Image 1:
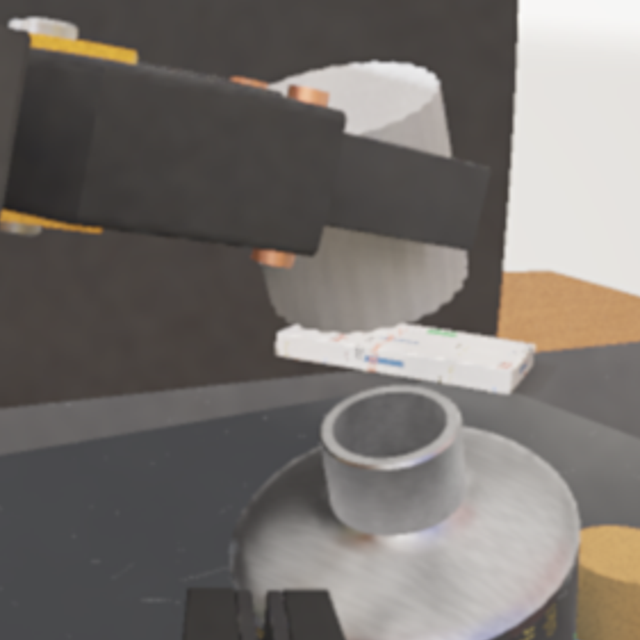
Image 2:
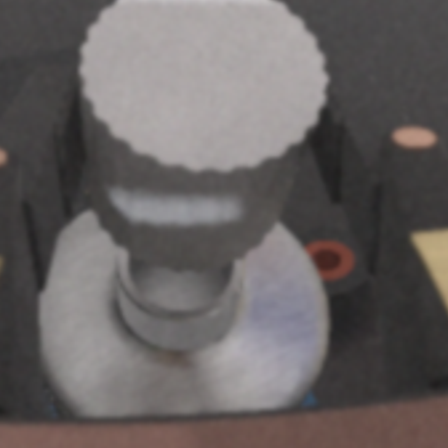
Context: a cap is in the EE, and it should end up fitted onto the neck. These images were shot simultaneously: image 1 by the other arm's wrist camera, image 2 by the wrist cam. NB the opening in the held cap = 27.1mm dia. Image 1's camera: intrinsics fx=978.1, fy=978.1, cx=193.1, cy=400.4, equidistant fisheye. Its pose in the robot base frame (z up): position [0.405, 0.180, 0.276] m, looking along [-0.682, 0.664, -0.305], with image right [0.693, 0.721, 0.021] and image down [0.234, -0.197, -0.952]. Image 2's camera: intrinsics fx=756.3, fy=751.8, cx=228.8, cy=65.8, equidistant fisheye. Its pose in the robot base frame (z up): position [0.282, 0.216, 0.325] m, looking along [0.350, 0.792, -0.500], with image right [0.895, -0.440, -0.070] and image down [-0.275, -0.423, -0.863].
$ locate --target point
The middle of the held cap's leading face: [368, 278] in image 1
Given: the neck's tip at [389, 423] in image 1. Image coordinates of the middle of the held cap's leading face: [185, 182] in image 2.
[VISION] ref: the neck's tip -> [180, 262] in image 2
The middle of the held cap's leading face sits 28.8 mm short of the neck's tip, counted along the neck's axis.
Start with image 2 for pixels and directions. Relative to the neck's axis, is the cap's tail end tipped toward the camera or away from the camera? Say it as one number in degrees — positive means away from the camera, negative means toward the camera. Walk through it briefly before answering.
Leading end at [185, 182]
30 mm back along its center line: [204, 69]
If it were straight, that would be at [193, 57]
The difference has a component of 10.7 px toward the camera
At about 5.51 px/mm, that's 10.7 / 5.51 = 1.9 mm
Its tail end leans asin(1.9 / 30) = 4° that way, so its leading end points away from the camera
Answer: -4

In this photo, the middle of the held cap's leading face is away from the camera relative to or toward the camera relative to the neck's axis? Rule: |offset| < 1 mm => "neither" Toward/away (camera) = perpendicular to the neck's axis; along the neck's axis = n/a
neither

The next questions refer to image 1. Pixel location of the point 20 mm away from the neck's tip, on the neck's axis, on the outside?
[375, 325]

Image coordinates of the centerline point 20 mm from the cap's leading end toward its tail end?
[345, 167]

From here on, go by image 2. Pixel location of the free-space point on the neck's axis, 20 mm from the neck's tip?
[184, 209]

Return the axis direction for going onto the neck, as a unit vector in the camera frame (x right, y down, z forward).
[-0.08, 0.67, 0.73]

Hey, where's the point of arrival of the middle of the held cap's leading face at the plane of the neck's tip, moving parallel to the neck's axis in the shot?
[180, 262]

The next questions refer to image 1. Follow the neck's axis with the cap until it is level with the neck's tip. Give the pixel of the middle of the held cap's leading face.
[389, 423]

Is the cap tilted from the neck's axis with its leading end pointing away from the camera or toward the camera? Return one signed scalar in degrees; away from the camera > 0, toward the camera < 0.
4

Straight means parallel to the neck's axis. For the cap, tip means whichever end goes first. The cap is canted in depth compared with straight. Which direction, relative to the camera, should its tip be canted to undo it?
Toward the camera

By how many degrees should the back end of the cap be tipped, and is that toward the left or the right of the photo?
2°, toward the right.
